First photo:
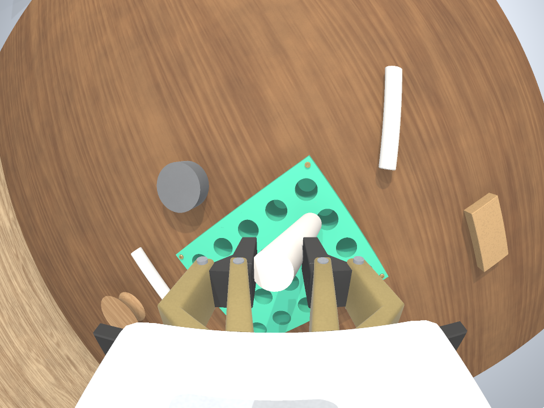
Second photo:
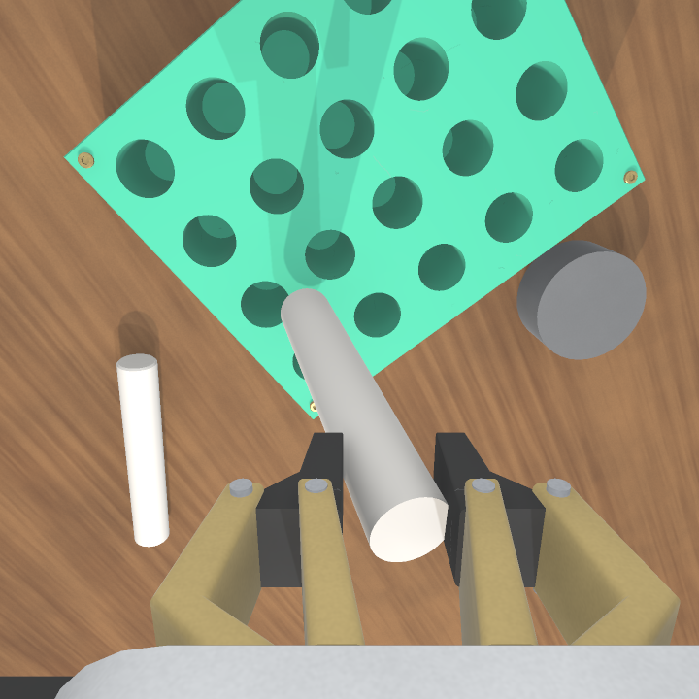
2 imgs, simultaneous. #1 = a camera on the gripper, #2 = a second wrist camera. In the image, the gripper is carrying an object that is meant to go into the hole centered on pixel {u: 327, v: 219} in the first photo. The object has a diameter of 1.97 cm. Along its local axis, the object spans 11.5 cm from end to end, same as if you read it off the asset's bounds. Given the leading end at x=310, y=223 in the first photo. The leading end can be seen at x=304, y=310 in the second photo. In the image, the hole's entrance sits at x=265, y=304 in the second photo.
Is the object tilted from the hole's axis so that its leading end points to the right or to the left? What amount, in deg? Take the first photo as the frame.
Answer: 7° right
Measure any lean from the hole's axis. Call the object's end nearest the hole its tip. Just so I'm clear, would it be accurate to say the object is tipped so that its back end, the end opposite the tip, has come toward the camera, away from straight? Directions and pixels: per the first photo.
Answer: Yes
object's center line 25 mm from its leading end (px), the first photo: x=305, y=229
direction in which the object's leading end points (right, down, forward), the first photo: [0.27, -0.11, 0.96]
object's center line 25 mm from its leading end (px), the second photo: x=319, y=340
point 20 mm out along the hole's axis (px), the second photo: x=265, y=322
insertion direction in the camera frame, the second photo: [-0.13, -0.41, 0.90]
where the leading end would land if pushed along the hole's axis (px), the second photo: x=303, y=301
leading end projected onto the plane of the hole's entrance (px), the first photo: x=310, y=220
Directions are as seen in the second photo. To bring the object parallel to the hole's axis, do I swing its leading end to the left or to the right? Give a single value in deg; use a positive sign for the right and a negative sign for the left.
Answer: 8
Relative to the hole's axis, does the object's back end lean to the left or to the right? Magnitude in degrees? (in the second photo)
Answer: 8° right
